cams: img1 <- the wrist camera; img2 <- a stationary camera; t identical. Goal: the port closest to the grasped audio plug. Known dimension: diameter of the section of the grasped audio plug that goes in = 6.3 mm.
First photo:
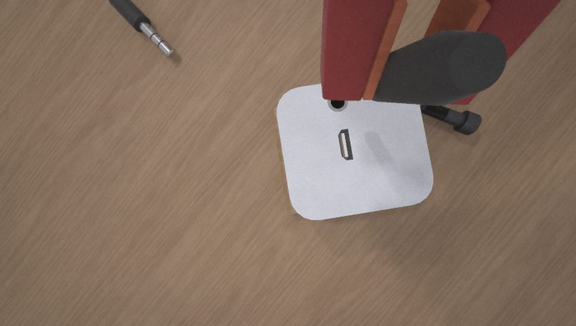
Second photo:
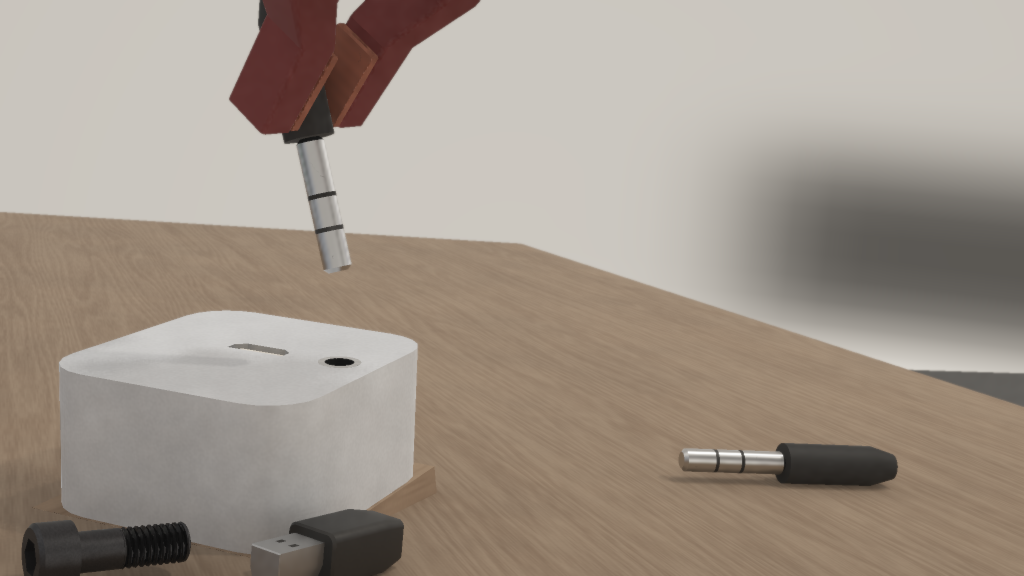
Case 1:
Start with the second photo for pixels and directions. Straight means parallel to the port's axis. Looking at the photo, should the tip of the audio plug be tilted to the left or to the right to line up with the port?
To the left.

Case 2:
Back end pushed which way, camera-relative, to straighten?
Toward the camera.

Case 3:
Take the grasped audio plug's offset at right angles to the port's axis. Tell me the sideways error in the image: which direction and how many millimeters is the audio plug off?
Left, 0.8 mm

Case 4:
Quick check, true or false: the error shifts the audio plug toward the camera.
True

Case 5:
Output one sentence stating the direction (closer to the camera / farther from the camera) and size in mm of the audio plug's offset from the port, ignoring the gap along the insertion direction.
The audio plug is 1.3 mm closer to the camera.
